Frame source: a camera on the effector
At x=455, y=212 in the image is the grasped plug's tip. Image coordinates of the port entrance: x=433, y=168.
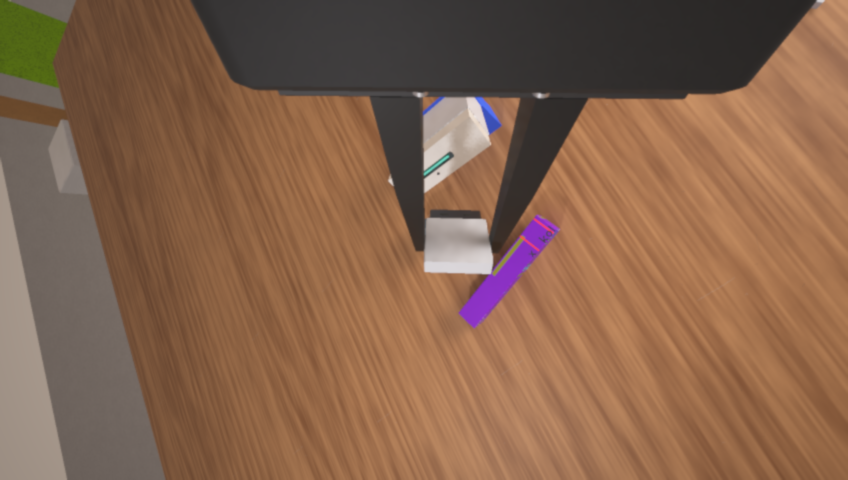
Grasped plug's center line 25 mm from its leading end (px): x=456, y=236
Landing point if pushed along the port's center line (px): x=454, y=192
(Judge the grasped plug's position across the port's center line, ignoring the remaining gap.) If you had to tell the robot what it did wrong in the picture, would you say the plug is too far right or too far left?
I'd say it's too far right.
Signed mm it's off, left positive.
-13.8 mm
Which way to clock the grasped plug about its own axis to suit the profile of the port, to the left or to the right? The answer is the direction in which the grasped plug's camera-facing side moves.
Left
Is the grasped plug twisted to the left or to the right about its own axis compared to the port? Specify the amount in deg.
40° right
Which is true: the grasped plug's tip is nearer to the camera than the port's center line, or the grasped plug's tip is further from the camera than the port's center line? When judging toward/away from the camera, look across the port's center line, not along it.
Further
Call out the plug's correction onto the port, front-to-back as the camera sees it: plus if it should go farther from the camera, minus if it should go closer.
-18.7 mm
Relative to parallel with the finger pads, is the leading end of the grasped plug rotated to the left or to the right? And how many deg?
0°
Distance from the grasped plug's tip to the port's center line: 23.3 mm
